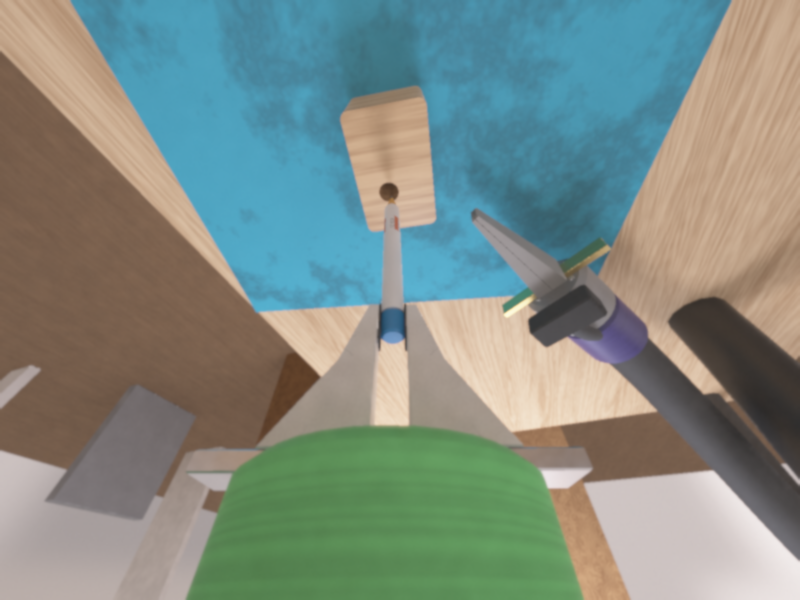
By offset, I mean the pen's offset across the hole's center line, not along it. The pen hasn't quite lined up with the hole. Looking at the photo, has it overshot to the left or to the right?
It has overshot to the right.
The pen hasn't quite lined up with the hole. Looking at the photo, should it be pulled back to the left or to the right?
It should be pulled back to the left.
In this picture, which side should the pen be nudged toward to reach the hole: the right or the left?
It should be nudged toward the left.
